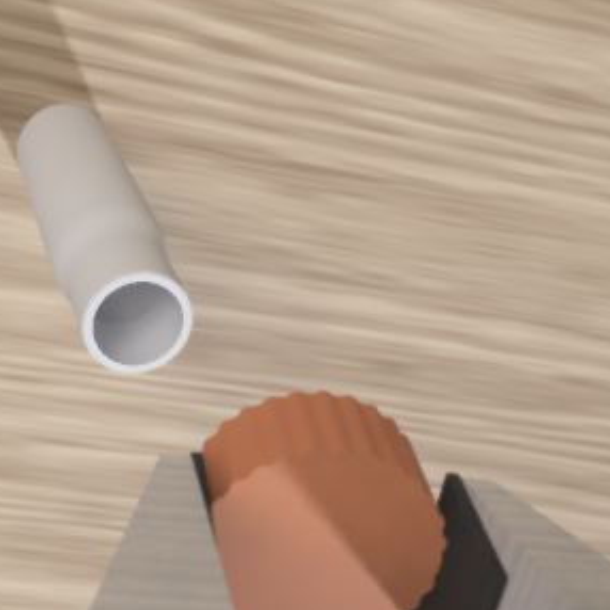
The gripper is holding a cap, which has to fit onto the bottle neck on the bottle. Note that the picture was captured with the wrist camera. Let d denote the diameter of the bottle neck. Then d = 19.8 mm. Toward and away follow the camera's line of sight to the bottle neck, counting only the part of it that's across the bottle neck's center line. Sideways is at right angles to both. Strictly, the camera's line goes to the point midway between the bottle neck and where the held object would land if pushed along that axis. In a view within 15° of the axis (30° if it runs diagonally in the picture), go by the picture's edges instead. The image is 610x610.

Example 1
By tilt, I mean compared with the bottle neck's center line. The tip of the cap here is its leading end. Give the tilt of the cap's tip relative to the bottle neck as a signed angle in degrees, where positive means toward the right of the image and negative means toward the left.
+8°

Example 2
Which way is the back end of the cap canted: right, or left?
It's canted left.

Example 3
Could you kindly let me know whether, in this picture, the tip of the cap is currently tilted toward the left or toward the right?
The tip is tilted toward the right.

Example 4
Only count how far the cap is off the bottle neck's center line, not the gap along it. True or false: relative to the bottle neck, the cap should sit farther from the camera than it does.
True

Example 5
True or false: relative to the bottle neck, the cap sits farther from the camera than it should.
False

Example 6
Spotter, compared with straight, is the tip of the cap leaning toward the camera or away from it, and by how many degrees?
Away from the camera, 4°

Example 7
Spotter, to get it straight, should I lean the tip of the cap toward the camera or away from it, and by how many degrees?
Toward the camera, 4°

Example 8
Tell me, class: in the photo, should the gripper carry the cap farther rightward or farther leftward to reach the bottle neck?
It should carry it farther leftward.

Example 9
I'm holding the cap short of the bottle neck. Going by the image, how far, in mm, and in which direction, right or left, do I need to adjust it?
9.9 mm, left
